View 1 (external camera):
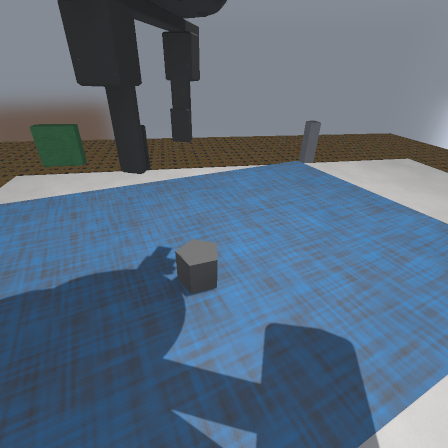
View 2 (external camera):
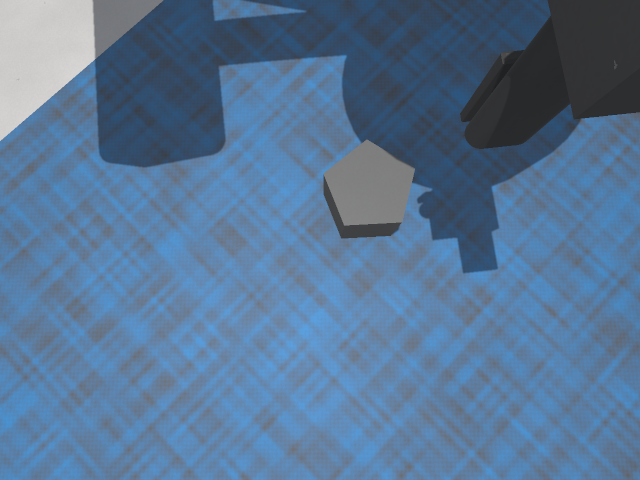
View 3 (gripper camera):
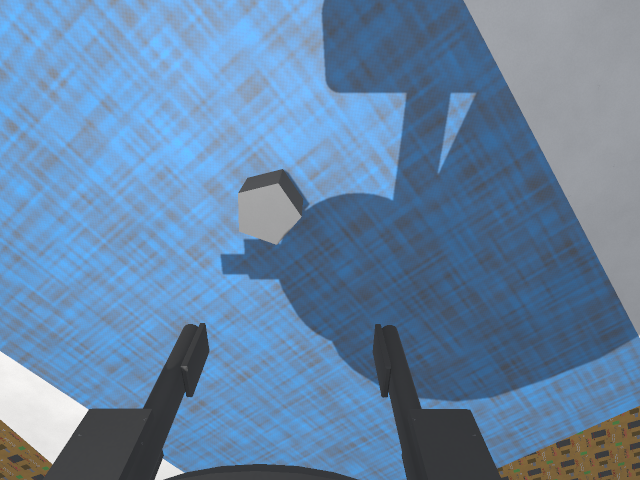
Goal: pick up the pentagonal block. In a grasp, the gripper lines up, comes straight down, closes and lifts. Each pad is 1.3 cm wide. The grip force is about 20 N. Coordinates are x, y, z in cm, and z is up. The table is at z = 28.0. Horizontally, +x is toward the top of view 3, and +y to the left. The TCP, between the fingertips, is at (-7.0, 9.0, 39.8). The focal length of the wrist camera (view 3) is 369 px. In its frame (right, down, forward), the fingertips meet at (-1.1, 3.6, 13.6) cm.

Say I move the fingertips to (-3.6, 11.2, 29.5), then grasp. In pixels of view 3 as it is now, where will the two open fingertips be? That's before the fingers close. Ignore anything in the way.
(209, 173) and (314, 174)

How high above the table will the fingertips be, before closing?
1.5 cm

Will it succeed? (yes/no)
no

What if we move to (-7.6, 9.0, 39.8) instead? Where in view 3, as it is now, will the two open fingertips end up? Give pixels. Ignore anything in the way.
(210, 349) and (372, 350)

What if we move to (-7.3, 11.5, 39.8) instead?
(141, 345) and (305, 345)

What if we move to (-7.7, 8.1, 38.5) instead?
(240, 331) and (390, 331)
